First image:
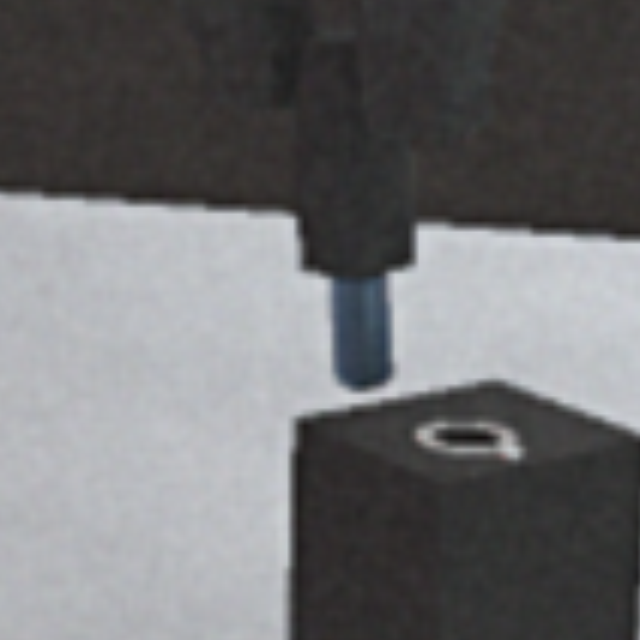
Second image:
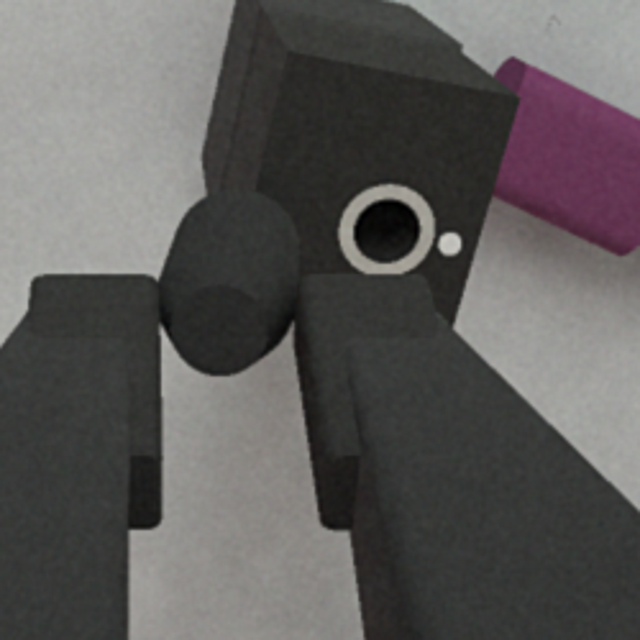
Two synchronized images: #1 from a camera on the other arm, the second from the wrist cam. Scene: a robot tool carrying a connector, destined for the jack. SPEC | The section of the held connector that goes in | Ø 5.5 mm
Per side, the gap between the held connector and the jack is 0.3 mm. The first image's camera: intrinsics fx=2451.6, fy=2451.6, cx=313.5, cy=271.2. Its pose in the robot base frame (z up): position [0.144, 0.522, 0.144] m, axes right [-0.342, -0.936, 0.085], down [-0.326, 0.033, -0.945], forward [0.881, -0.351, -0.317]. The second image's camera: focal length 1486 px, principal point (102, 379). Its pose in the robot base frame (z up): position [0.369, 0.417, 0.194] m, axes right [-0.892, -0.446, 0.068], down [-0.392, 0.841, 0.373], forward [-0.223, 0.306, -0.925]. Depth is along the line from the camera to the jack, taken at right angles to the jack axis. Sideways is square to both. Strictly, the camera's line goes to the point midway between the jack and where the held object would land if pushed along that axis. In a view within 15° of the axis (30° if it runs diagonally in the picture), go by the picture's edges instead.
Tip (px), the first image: (364, 386)
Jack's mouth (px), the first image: (466, 437)
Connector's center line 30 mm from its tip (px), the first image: (346, 53)
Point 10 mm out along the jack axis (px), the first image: (471, 325)
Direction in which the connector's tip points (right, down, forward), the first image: [0.06, 0.98, 0.17]
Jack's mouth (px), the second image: (386, 231)
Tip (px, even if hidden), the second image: (243, 217)
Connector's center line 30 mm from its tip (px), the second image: (220, 323)
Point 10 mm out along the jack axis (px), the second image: (404, 262)
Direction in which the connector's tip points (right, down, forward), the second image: [0.14, -0.36, 0.92]
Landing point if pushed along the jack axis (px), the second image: (242, 213)
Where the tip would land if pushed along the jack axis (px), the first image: (364, 400)
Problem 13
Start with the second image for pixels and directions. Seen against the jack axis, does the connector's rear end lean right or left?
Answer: Left
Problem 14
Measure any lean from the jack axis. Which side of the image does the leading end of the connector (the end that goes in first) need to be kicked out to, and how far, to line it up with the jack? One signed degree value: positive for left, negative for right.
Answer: 5.9°
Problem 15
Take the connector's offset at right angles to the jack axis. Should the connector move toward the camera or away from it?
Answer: away
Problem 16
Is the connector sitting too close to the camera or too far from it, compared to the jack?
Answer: Too close
